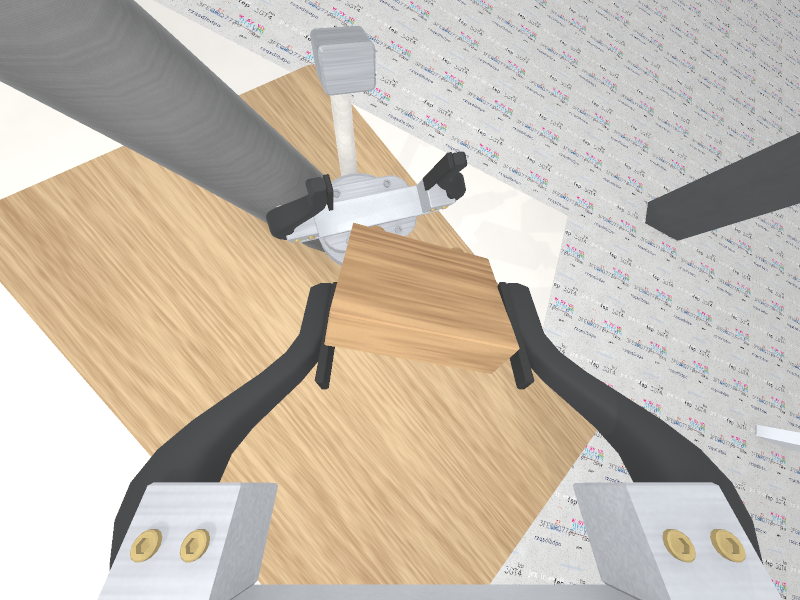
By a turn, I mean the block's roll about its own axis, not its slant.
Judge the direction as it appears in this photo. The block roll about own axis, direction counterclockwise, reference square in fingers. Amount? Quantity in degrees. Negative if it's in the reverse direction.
-17
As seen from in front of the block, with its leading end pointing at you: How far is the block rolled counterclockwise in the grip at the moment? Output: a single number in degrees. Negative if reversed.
17
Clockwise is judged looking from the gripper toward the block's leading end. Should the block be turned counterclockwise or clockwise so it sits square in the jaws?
Counterclockwise
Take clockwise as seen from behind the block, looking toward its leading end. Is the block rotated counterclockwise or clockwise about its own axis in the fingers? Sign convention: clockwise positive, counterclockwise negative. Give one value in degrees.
17
